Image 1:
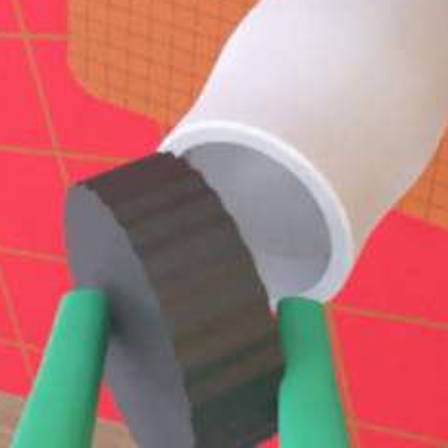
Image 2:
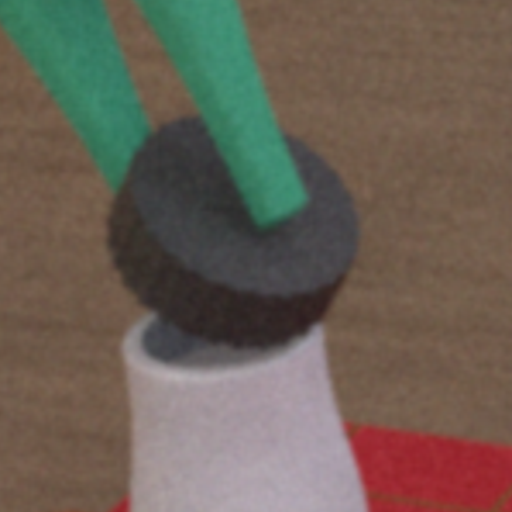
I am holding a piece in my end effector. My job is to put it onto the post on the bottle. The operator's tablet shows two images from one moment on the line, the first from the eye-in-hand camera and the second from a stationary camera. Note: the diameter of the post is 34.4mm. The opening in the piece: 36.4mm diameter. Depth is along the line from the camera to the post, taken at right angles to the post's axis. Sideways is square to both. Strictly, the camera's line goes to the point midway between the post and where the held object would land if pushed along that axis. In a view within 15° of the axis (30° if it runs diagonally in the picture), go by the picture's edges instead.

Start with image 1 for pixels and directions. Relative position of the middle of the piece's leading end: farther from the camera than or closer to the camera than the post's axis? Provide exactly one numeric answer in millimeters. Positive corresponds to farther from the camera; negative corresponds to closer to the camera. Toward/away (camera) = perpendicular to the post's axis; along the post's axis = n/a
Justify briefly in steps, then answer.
Image 1: leading end at (207, 290), post at (244, 221)
Image 2: leading end at (220, 256), post at (221, 330)
Let g be the gap along the axis, d the offset away from image 1's camera, and s the offset to the right in image 1
s ≈ 1.1 mm
In image 1 it looks 10.9 mm out along the axis: 0.72 g + 0.7 d = 10.9
In image 2 it looks 1.8 mm across the axis (right is positive): 0.95 d - 0.31 s = 1.8
Solving: g = 12.9 mm, d = 2.3 mm
Answer: 2.3
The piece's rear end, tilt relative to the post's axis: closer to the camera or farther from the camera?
farther
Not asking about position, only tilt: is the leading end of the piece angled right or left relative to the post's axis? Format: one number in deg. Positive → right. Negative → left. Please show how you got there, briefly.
Leading end at (207, 290)
10 mm back along its center line: (145, 318)
If it were straight, that would be at (175, 339)
The difference has a component of 36.4 px left
At about 7.46 px/mm, that's 36.4 / 7.46 = 4.9 mm
Its rear end leans asin(4.9 / 10) = 29° that way, so its leading end points right
Answer: 29
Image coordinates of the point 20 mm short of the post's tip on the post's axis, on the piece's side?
(184, 309)
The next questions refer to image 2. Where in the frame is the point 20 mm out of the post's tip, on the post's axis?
(205, 224)
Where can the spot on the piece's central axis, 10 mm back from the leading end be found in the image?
(239, 217)
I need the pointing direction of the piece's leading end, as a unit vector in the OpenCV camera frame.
[-0.33, 0.70, 0.63]
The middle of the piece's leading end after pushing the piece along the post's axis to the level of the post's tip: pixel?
(230, 324)
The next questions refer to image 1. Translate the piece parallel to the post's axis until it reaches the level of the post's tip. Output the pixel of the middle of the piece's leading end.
(244, 234)
